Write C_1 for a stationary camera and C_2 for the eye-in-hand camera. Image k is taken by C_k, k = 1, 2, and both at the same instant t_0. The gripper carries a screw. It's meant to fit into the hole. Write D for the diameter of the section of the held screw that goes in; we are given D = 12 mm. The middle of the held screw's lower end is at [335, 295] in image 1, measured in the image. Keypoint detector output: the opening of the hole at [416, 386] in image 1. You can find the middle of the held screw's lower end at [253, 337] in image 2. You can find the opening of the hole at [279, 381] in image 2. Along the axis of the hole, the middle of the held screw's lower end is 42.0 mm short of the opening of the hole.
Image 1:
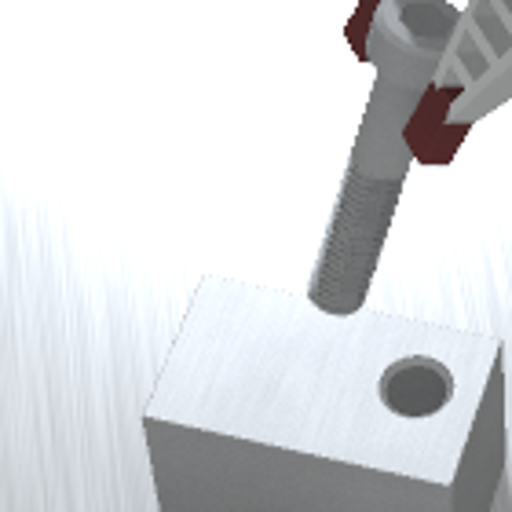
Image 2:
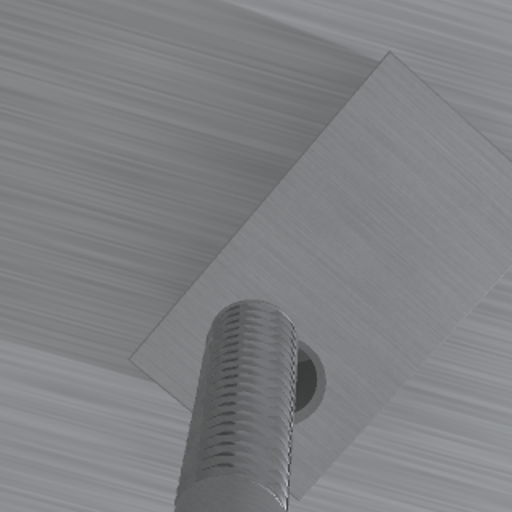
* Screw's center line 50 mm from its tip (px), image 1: [395, 112]
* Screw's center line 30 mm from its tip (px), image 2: [236, 474]
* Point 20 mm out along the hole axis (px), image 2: [268, 411]
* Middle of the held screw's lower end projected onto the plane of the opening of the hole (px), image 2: [278, 289]
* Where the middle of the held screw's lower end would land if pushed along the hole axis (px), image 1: [347, 414]
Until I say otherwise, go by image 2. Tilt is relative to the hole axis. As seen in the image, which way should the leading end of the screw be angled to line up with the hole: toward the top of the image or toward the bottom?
bottom
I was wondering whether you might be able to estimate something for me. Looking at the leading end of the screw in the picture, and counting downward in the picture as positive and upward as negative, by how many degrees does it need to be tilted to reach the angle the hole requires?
+19°
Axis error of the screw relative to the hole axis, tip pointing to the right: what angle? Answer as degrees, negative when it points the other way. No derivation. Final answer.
-1
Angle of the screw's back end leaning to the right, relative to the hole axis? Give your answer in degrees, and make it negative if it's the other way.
1
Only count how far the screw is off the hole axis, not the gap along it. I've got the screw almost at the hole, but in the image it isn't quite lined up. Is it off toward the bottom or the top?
top
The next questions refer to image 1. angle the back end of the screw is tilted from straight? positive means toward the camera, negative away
-8°
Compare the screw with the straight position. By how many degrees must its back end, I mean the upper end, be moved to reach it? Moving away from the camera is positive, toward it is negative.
-8°
